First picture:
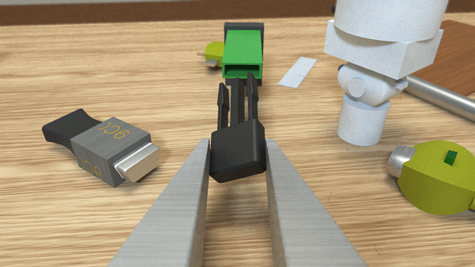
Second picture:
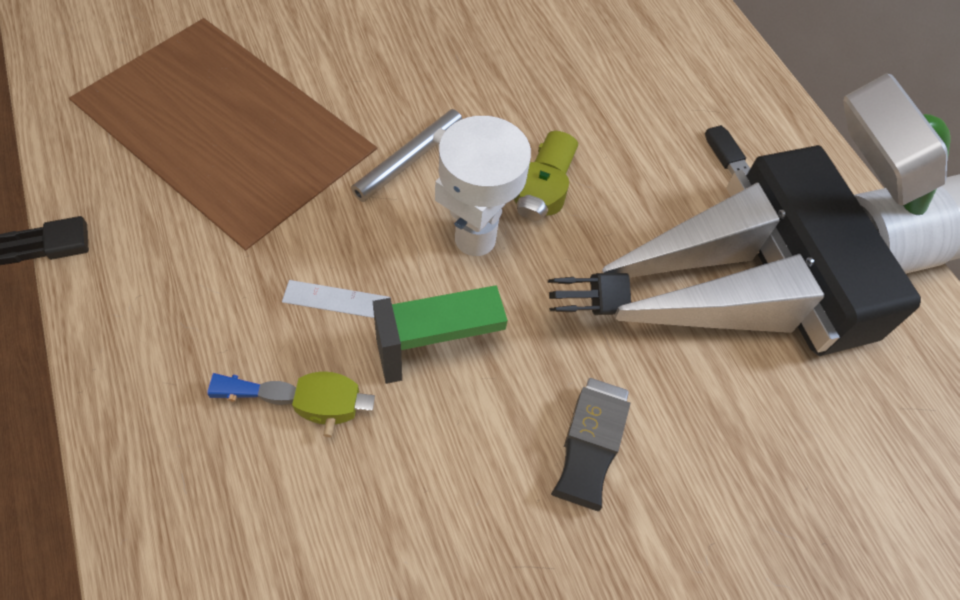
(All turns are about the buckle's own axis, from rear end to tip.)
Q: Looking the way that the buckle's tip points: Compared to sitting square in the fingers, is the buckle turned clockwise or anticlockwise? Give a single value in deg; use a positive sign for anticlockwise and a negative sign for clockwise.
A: 28

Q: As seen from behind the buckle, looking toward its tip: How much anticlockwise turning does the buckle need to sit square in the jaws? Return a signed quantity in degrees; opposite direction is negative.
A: -28

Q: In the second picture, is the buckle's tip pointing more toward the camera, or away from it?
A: Toward

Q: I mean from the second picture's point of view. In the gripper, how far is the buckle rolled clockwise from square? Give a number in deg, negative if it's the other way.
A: 28
